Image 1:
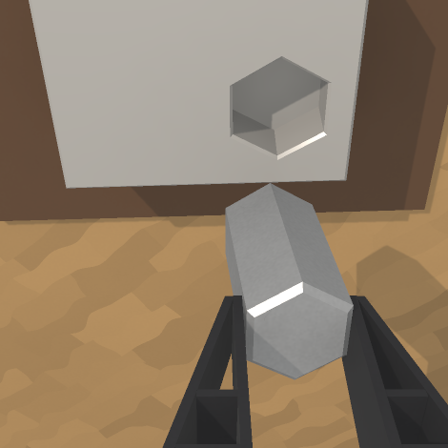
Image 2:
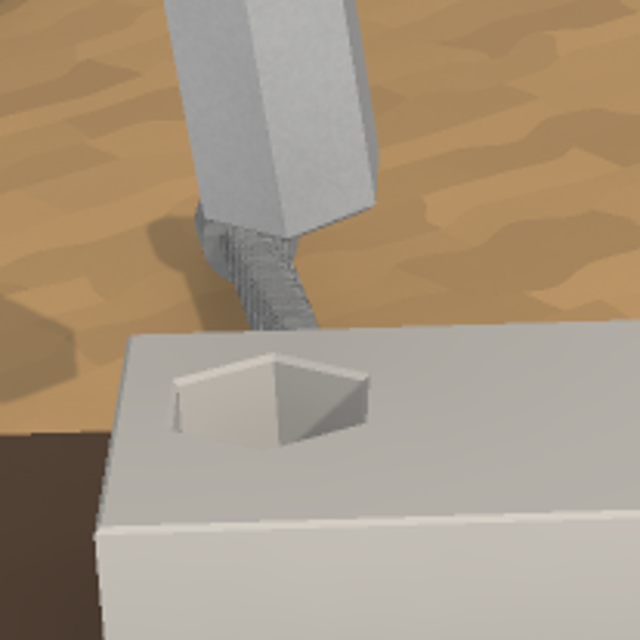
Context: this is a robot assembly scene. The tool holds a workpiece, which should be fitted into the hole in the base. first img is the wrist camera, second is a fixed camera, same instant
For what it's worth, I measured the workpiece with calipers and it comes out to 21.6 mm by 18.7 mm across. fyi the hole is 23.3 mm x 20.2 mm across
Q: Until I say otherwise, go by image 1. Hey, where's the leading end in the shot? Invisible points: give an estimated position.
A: (267, 226)
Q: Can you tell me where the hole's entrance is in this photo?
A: (279, 110)
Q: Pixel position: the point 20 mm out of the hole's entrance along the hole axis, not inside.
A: (286, 163)
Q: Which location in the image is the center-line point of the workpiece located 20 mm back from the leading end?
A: (281, 273)
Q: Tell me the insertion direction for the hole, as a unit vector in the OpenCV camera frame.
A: [0.00, -0.73, 0.68]
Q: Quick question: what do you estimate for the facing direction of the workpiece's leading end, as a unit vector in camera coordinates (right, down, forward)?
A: [-0.07, -0.60, 0.80]
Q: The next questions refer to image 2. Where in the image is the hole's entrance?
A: (268, 401)
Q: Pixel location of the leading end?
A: (294, 193)
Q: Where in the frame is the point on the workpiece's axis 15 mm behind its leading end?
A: (273, 75)
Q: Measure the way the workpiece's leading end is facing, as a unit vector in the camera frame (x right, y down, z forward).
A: [0.07, 0.75, 0.65]
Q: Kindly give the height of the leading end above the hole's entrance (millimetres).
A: 16
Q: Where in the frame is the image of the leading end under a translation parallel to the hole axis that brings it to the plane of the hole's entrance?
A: (303, 329)
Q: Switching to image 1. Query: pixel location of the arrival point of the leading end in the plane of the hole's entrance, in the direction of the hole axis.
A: (263, 182)
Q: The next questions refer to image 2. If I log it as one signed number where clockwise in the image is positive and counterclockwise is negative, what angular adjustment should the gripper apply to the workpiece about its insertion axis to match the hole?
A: -1.8°
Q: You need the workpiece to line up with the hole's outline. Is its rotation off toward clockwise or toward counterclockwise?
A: It's off toward clockwise.
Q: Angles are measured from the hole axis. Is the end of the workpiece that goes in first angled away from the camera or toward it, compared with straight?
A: away
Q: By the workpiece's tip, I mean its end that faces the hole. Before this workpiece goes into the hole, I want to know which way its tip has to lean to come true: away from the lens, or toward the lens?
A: Toward the lens
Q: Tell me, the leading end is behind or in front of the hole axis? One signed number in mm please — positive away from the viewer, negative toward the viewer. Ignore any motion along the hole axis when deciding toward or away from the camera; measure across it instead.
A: 18
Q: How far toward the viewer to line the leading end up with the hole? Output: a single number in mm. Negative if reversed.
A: 18
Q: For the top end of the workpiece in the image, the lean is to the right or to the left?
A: left
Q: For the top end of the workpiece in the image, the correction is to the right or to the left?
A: right
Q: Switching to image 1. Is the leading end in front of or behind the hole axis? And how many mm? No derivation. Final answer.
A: 18 mm behind
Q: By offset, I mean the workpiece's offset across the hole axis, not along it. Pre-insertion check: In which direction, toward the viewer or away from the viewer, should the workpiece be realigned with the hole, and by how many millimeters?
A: Toward the viewer, 18 mm
